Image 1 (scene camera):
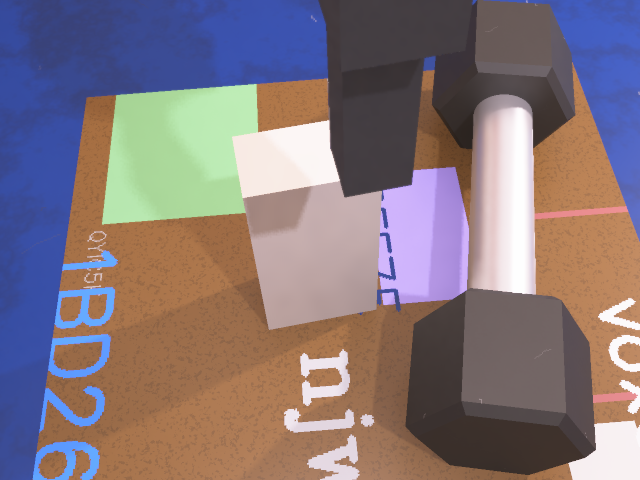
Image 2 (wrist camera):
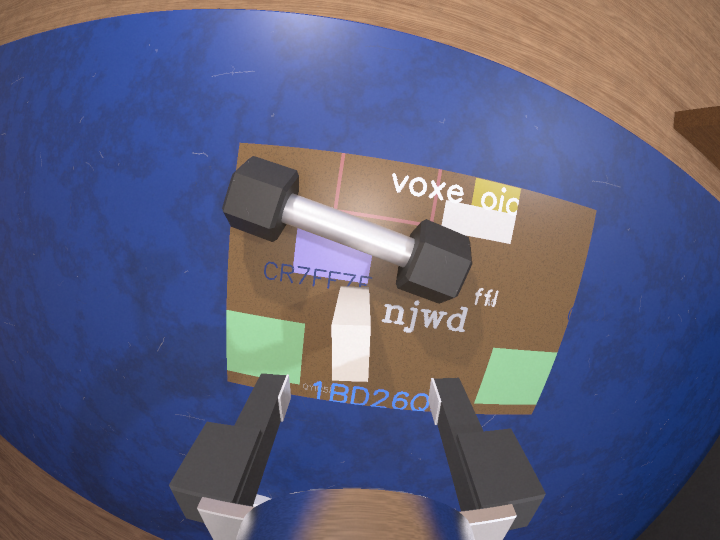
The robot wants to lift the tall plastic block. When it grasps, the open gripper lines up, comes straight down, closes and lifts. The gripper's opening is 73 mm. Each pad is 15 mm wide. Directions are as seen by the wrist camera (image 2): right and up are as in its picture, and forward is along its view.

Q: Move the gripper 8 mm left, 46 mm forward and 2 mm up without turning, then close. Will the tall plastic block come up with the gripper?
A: No.
